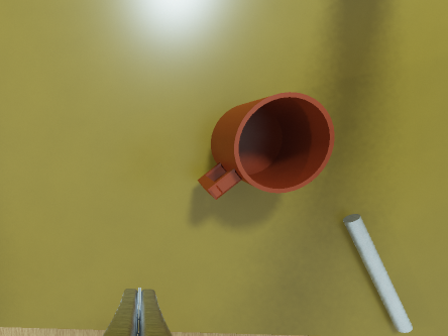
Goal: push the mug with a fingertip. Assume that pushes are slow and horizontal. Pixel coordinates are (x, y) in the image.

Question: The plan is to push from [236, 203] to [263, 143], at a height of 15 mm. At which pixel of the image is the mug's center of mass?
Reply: [254, 147]

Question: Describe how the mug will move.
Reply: It slides, and turns counterclockwise by about 25° (seen from above).
